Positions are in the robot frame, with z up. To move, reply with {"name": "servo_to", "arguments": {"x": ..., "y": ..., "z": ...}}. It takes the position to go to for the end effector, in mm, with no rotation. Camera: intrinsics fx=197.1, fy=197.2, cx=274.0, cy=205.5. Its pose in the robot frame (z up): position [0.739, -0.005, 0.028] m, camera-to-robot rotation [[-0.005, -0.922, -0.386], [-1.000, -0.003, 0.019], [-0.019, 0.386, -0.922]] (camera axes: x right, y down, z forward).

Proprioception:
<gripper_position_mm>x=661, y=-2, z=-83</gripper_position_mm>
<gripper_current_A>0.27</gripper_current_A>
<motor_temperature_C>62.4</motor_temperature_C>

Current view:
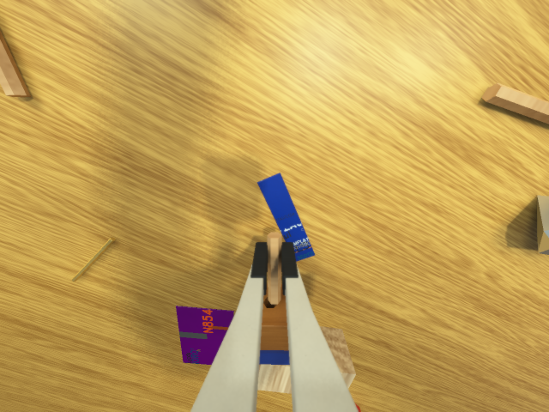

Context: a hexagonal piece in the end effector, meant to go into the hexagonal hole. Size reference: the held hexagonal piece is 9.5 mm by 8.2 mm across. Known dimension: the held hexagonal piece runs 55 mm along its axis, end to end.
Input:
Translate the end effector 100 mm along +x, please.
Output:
{"name": "servo_to", "arguments": {"x": 761, "y": -2, "z": -83}}
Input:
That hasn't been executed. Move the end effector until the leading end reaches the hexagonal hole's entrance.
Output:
{"name": "servo_to", "arguments": {"x": 658, "y": 1, "z": -83}}
